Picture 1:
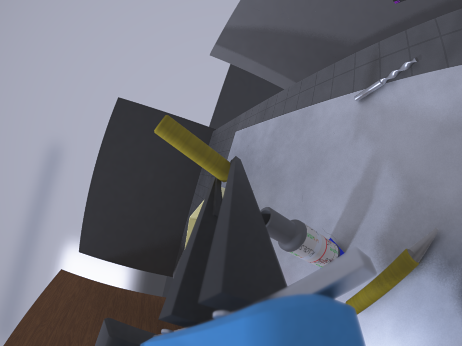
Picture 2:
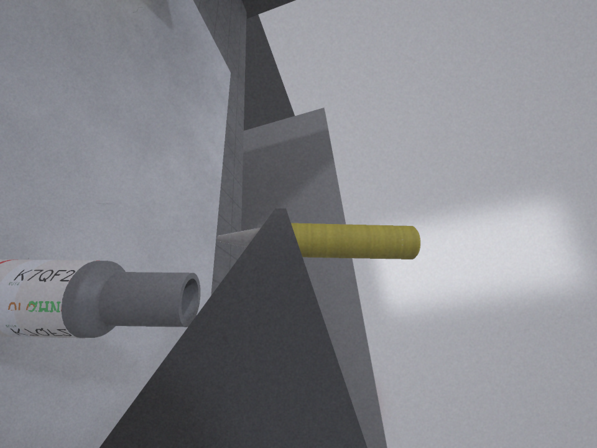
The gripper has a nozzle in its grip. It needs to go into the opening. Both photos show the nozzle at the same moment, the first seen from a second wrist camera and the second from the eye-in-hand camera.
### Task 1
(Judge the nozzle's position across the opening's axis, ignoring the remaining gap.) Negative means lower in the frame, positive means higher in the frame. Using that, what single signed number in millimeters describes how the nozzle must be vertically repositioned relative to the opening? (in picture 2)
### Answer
-21.7 mm
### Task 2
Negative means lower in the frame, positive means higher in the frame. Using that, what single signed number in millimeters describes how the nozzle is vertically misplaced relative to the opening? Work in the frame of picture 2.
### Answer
+21.7 mm
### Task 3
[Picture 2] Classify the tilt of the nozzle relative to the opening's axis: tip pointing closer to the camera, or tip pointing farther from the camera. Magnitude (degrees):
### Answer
Closer, 3 degrees
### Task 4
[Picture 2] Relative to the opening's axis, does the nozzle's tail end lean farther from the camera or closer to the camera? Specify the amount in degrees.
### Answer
Farther, 3 degrees
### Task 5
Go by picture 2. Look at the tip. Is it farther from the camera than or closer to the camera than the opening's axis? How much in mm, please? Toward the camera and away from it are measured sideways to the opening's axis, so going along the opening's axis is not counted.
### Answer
Farther, 23.4 mm
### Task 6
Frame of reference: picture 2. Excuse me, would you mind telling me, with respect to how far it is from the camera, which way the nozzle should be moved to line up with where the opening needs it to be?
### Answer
Nearer the camera
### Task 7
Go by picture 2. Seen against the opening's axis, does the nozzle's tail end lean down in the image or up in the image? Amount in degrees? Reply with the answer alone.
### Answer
0 degrees
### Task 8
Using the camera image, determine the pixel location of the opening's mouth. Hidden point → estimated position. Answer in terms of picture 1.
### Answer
(263, 218)
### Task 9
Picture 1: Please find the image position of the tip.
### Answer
(252, 191)
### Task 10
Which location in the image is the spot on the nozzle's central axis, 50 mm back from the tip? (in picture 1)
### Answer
(198, 151)
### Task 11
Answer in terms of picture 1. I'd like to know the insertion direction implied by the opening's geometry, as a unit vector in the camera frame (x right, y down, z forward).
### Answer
[0.77, 0.52, 0.38]
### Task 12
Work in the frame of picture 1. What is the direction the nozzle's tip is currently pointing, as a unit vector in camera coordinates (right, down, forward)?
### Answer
[0.75, 0.56, 0.36]
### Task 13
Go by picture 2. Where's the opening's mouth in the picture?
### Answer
(190, 299)
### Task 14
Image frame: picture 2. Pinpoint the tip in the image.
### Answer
(218, 238)
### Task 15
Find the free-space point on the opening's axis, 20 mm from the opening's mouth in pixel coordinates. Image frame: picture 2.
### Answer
(253, 300)
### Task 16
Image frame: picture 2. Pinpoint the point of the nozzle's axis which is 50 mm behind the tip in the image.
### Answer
(338, 241)
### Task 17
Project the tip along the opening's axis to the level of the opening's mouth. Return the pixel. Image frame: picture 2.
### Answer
(217, 238)
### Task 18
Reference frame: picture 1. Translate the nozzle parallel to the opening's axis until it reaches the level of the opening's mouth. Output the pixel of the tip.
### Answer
(252, 191)
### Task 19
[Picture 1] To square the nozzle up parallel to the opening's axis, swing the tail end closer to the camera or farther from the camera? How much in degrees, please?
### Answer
Closer, 1 degree
